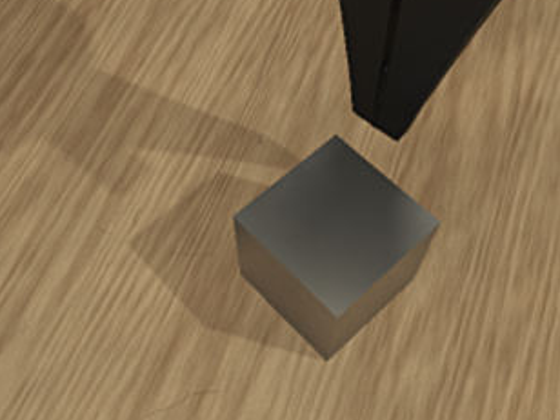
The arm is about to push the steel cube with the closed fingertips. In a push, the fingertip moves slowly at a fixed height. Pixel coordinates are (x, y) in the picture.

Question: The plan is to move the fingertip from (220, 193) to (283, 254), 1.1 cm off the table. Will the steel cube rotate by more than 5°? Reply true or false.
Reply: true
